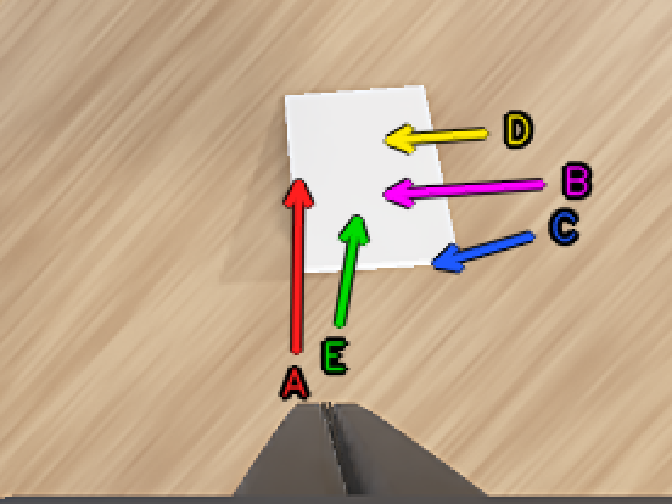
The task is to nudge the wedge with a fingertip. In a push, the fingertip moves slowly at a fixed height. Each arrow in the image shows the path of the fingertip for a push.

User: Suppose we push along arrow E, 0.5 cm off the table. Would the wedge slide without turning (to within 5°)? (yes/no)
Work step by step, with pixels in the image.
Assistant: The push goes from [339, 323] to [357, 220].
In the image, it goes mostly up.
The center of mass is at [364, 194].
The push's line passes through the center of mass.
Pushing up, through the center of mass, slides it with almost no turn.
Answer: yes
